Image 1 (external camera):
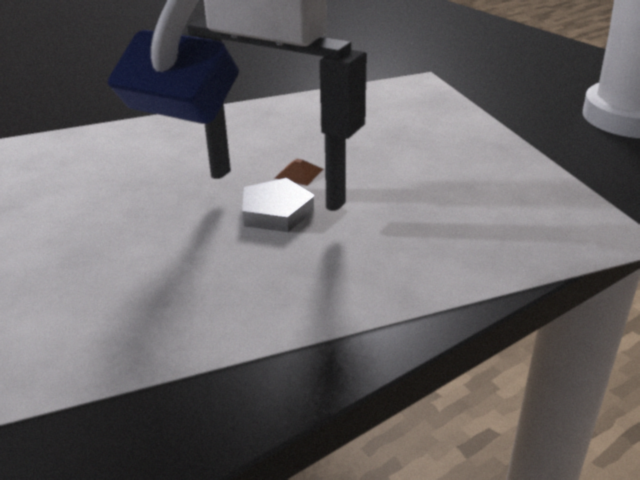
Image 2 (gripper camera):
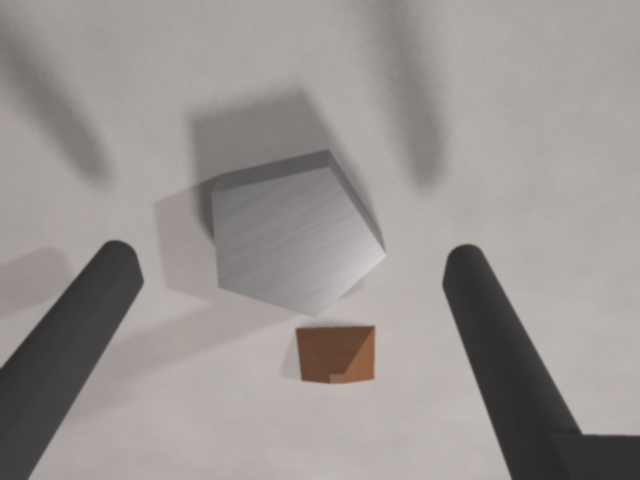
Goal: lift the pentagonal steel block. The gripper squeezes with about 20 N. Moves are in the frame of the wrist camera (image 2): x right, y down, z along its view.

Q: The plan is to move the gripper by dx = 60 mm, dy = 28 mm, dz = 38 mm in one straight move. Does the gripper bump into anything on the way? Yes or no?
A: Yes

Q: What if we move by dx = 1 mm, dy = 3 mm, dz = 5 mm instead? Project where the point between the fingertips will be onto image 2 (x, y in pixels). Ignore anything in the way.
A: (295, 278)
